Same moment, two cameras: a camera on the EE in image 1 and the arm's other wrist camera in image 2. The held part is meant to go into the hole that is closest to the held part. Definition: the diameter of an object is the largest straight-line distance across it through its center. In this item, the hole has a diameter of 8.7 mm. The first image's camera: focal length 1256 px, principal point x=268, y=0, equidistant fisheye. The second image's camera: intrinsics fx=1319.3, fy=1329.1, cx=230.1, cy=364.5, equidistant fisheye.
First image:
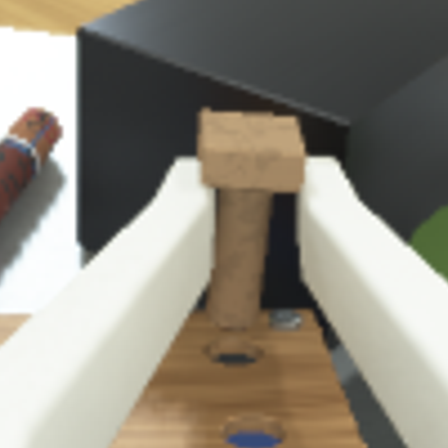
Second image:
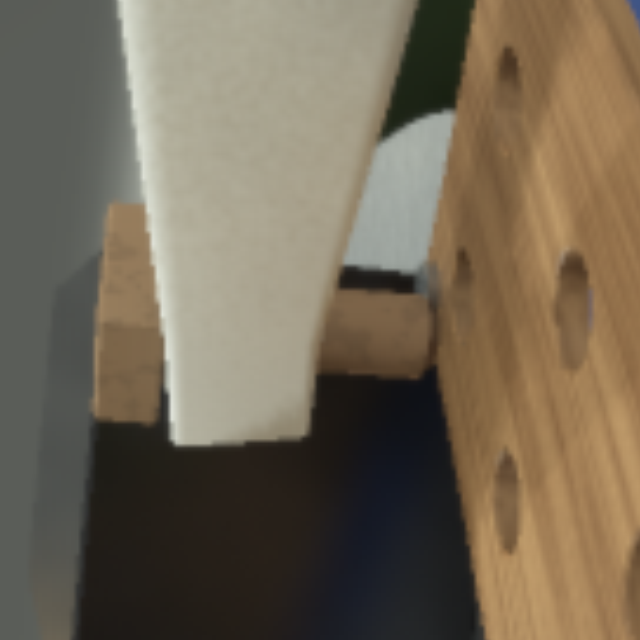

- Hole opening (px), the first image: x=234, y=350
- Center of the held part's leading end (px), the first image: x=231, y=322
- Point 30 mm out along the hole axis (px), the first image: x=240, y=168
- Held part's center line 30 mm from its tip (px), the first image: x=250, y=148
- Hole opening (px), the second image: x=462, y=297
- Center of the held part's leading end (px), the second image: x=433, y=338
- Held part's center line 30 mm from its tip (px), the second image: x=129, y=313
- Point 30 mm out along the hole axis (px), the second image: x=147, y=299
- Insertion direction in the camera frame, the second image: [1.00, -0.01, 0.06]
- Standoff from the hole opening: 1.9 mm
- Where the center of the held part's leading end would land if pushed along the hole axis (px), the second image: x=452, y=337
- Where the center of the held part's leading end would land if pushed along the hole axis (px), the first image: x=230, y=332
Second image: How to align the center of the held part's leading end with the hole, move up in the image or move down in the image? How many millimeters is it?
Up, 3.9 mm
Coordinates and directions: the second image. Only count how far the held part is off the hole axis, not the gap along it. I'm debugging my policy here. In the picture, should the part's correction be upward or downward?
Upward
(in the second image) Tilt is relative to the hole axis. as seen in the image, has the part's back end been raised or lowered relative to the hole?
it's been raised.
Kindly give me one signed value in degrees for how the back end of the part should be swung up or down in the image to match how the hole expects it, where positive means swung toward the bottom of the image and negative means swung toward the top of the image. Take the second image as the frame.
+5.2°
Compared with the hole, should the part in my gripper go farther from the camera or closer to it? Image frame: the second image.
It should go closer to the camera.
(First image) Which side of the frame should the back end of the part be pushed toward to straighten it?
Left
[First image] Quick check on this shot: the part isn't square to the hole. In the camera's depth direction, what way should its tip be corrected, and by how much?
Toward the camera, 3.7°
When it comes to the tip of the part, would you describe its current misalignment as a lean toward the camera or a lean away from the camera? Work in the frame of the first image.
Away
